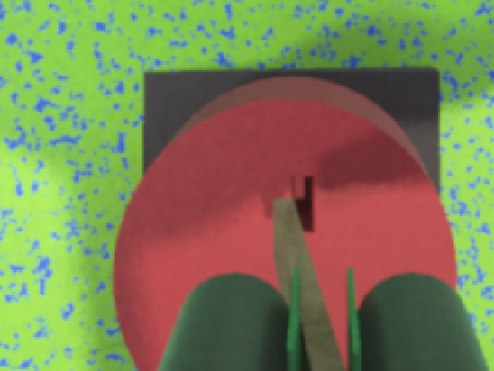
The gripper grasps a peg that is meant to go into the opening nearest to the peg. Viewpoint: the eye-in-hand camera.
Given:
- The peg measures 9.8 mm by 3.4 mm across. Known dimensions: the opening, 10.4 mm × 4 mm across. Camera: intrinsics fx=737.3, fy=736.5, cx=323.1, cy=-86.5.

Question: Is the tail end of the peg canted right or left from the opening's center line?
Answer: right
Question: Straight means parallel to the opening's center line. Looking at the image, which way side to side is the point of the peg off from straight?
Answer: Left
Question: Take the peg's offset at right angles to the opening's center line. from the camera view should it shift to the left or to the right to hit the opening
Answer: to the right
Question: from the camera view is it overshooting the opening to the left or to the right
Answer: to the left
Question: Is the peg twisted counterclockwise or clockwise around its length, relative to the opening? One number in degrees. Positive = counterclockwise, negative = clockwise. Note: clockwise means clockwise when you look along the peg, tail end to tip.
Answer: 0
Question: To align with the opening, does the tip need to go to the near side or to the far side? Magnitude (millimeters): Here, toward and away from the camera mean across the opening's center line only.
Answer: 0 mm
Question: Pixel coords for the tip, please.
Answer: (282, 226)
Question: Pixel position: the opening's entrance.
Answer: (302, 204)
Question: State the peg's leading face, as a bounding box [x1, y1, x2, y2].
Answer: [273, 197, 292, 255]
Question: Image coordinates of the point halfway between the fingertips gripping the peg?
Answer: (323, 344)
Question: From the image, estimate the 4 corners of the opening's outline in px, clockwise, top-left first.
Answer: (292, 177), (313, 177), (313, 231), (292, 231)
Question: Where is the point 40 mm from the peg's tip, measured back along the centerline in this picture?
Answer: (310, 343)
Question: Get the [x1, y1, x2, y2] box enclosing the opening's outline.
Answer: [292, 177, 313, 231]
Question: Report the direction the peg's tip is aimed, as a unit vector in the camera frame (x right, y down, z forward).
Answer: [-0.14, 0.06, 0.99]
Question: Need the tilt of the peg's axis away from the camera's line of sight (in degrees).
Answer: 20 deg
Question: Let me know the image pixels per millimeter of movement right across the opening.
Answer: 5.2
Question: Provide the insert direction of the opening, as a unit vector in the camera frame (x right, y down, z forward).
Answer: [0.00, 0.06, 1.00]
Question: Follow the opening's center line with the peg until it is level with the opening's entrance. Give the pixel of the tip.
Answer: (286, 204)
